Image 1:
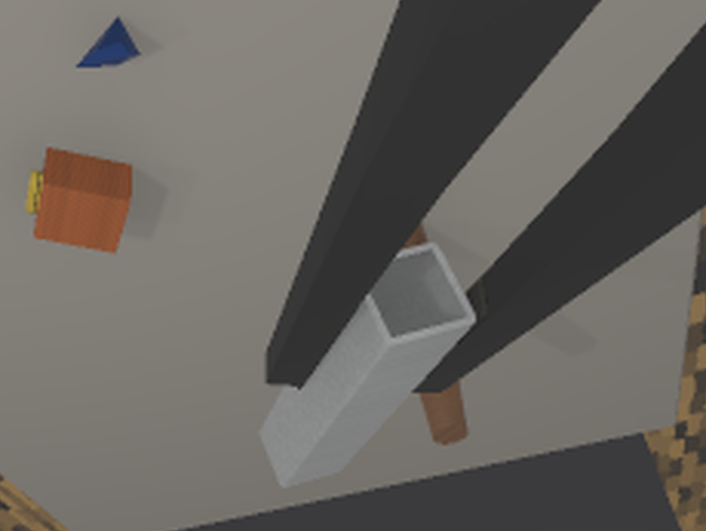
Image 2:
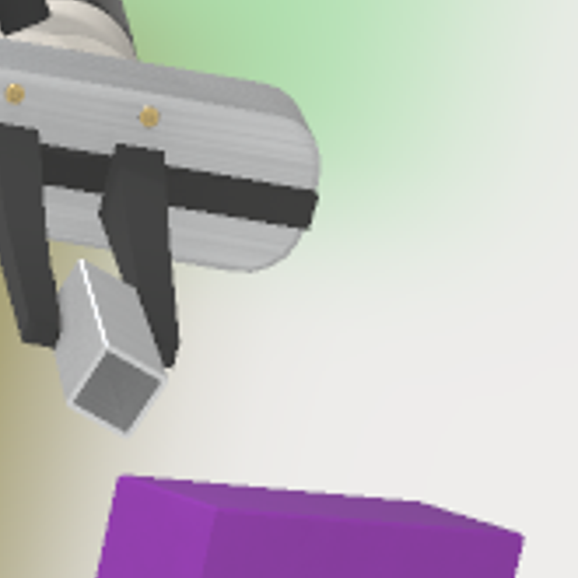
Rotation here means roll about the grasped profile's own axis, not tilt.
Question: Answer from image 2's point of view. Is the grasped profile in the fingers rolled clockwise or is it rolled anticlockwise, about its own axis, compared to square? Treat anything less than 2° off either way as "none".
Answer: clockwise

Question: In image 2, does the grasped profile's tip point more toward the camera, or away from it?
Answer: toward

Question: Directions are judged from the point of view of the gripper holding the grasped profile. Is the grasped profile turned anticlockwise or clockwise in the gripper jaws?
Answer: anticlockwise
